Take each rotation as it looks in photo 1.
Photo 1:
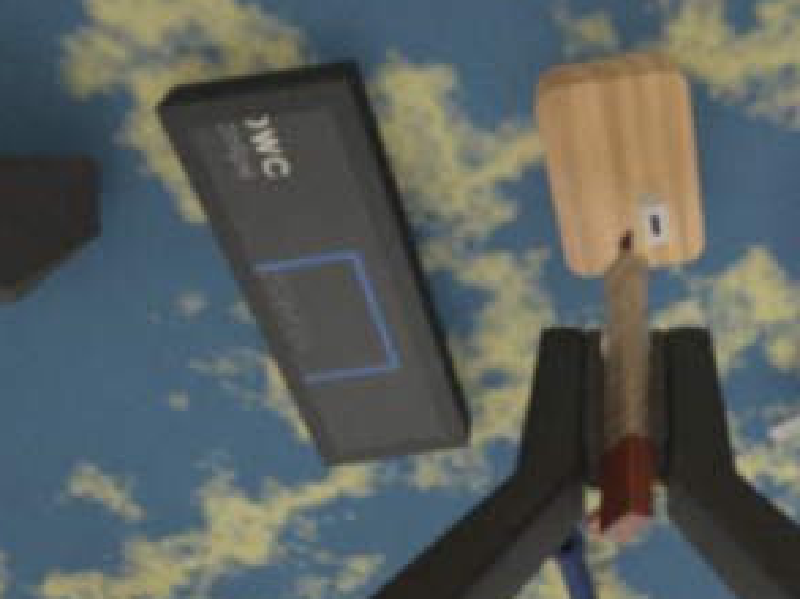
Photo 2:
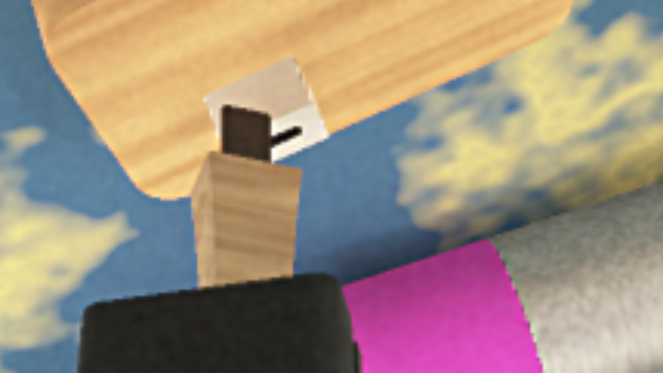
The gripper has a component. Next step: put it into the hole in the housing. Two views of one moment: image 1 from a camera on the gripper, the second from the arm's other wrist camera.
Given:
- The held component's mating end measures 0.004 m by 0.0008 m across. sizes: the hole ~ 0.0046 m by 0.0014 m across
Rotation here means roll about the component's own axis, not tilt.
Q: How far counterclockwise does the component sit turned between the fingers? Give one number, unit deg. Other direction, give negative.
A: -30
